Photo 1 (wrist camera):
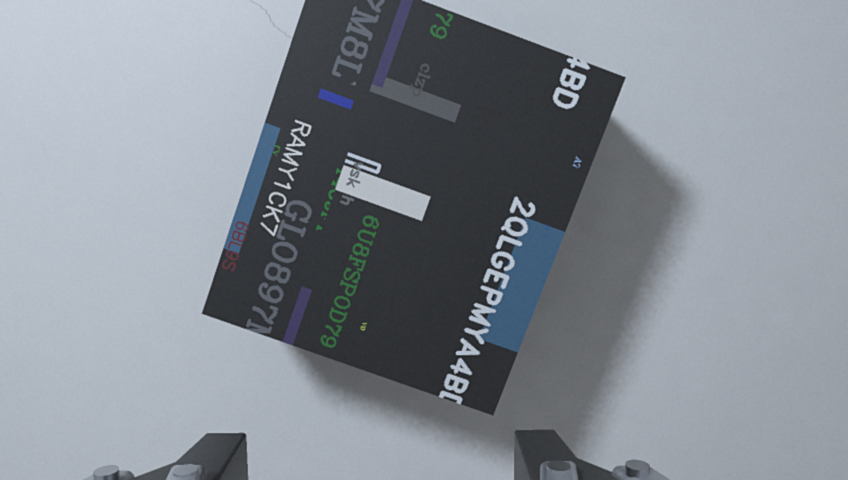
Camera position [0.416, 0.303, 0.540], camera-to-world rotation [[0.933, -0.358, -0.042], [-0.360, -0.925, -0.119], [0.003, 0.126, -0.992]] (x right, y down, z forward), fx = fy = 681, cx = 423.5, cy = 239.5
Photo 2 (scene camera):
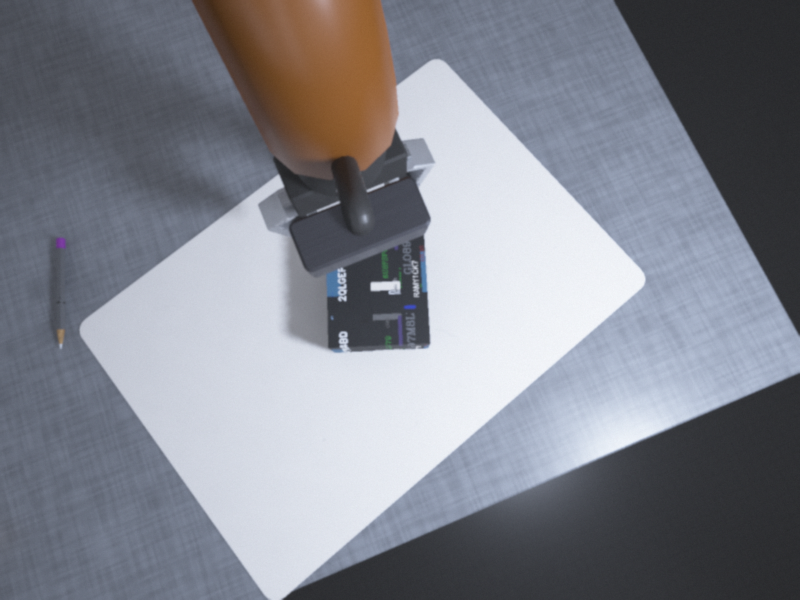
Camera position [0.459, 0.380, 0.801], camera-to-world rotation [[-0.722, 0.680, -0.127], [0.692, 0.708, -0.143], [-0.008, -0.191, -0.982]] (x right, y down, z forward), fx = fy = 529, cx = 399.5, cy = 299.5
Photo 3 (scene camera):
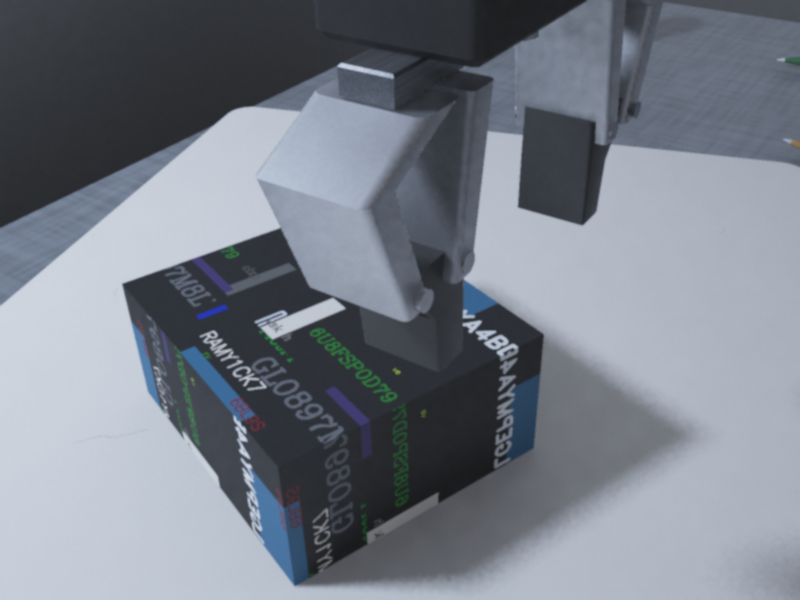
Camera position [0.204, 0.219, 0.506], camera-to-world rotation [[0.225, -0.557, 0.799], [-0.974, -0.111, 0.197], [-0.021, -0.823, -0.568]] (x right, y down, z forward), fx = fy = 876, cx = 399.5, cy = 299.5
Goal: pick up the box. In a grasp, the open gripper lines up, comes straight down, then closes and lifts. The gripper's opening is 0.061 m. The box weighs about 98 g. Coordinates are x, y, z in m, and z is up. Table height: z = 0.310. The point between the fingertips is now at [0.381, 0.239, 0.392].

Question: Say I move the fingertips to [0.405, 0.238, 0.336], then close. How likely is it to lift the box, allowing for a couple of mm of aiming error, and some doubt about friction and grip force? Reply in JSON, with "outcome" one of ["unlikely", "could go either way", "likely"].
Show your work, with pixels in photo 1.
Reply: Open fingertips: [366, 367] and [563, 365]
Their height above the table: 0.026 m
Way in: a finger hits the box at [360, 357].
Answer: {"outcome": "unlikely"}
